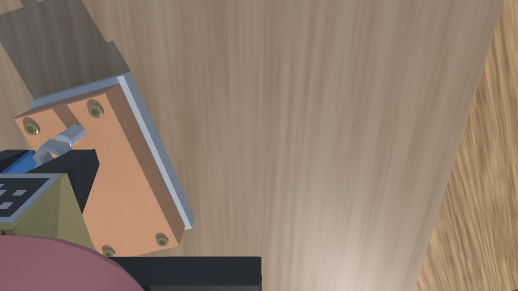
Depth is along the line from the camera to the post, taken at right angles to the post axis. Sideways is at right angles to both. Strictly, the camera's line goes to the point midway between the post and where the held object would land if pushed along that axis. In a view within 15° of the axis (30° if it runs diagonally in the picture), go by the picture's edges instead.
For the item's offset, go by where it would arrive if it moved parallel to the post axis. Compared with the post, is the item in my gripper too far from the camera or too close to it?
It's too close to the camera.
